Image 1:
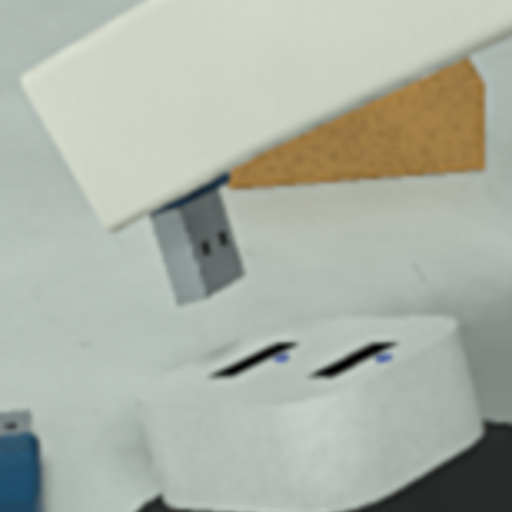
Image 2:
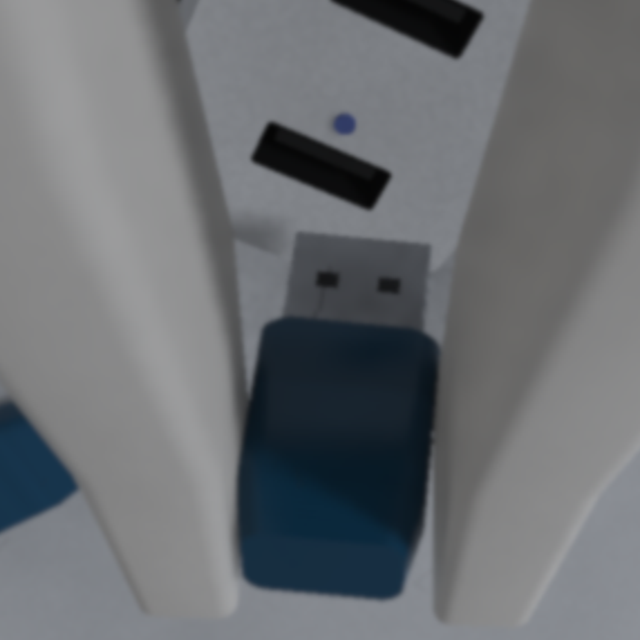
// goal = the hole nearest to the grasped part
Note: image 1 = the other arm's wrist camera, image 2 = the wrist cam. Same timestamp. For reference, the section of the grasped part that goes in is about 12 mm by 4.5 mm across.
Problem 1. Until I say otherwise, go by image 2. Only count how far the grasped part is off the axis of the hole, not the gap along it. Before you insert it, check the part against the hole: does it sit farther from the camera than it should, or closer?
Farther
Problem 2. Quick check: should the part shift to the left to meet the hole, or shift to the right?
It should shift to the left.
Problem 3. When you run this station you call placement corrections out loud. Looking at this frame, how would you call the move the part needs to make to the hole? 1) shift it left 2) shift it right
1
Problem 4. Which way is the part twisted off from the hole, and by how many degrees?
Counterclockwise, 23°
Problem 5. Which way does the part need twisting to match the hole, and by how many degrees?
Clockwise, 23°
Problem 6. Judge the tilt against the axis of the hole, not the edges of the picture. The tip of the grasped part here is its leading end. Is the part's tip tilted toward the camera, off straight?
Yes.
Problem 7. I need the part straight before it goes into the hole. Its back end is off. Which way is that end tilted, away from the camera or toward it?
Away from the camera.
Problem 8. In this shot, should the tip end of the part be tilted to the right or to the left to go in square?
It should be tilted to the left.
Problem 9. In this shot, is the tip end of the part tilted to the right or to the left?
It's tilted to the right.
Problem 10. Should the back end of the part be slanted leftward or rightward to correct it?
It should be slanted rightward.
